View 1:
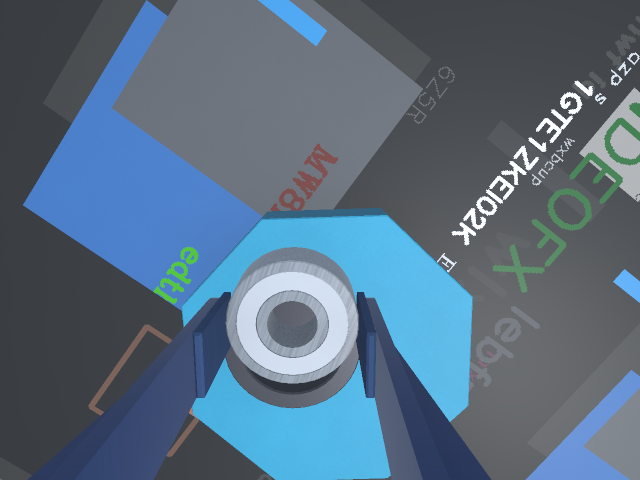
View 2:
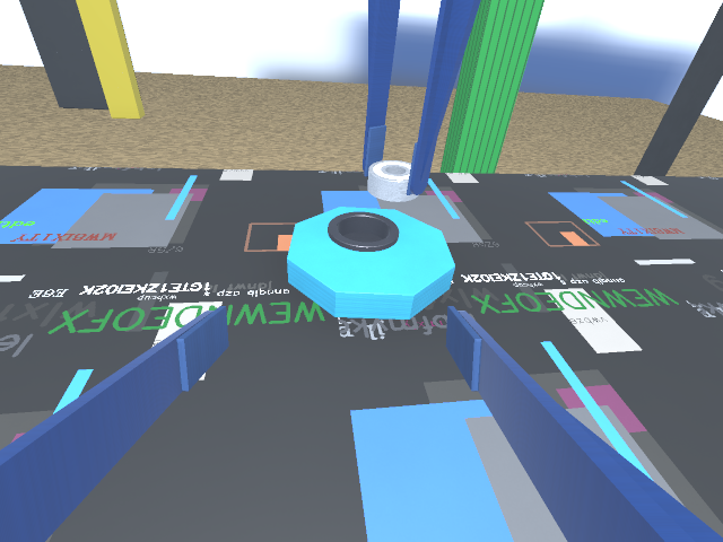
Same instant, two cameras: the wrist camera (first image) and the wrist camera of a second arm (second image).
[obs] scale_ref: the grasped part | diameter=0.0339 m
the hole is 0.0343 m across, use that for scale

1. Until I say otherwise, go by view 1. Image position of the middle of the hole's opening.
[292, 347]
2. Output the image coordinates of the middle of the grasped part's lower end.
[294, 305]
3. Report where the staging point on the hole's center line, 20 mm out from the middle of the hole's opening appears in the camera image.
[288, 376]
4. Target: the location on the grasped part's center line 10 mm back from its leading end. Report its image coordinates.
[293, 319]
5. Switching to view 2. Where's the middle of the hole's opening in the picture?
[363, 227]
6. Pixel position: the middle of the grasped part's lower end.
[393, 189]
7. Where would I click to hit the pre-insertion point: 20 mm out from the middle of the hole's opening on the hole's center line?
[366, 199]
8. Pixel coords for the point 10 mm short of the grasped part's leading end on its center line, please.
[395, 175]
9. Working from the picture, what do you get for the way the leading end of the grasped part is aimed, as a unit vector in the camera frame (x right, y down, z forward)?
[-0.05, 0.79, 0.61]
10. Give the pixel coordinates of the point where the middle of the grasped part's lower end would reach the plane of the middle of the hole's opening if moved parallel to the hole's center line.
[389, 219]
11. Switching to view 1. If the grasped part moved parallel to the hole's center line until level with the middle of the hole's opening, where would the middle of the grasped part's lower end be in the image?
[298, 282]
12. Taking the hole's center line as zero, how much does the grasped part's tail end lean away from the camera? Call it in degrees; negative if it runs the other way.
2
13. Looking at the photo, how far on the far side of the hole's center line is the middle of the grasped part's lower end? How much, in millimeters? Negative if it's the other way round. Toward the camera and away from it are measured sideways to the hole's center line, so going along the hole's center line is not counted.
-22.7
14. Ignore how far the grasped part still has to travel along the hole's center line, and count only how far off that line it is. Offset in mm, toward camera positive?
22.7 mm
